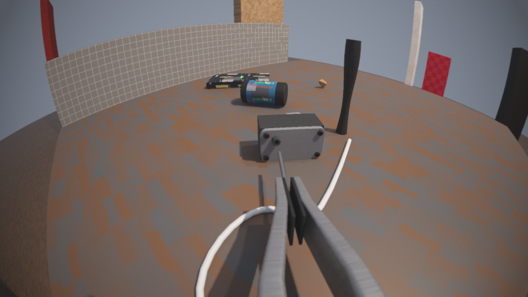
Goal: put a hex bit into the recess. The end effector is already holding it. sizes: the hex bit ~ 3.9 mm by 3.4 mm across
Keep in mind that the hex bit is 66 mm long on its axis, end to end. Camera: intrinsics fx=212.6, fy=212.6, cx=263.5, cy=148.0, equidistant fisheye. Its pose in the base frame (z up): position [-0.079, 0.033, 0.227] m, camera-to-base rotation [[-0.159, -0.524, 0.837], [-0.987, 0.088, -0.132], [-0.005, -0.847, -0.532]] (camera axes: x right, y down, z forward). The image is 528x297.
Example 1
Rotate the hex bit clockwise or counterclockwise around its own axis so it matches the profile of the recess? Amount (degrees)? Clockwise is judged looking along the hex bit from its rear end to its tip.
Unclear from this view: somewhere between 18° clockwise and 50° counterclockwise. I'd look again from closer, or from another side.
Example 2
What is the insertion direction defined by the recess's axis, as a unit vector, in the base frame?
[1.00, -0.05, 0.00]
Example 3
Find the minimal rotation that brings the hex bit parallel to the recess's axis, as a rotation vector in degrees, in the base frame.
[0, 0, 3]
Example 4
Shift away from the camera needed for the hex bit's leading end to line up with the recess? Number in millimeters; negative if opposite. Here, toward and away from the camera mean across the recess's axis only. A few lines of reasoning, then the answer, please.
Tip at (279, 152), recess at (276, 142)
Gap along the axis ≈ 21.3 mm
Pushed straight in, it lands at (275, 140)
Its miss has a component of 2.1 px closer to the camera
Scale that way ≈ 0.88 px/mm
Offset = 2.1 / 0.88 = 2.4 mm
Answer: 2.4
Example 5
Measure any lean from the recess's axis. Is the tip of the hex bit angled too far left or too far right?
Too far right
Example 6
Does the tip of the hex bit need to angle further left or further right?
Further left
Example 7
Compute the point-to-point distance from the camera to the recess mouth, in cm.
20.6 cm
